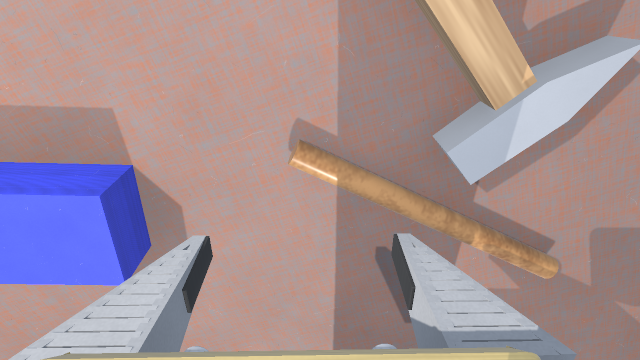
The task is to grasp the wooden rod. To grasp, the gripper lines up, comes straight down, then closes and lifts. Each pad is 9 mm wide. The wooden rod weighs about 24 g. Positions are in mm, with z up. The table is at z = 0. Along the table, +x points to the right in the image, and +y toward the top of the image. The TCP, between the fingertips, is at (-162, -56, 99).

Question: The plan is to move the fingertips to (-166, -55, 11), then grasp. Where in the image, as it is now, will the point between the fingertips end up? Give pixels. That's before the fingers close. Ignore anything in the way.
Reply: (299, 147)

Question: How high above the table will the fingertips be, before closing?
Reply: 11 mm

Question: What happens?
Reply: It slips out as the fingers close.
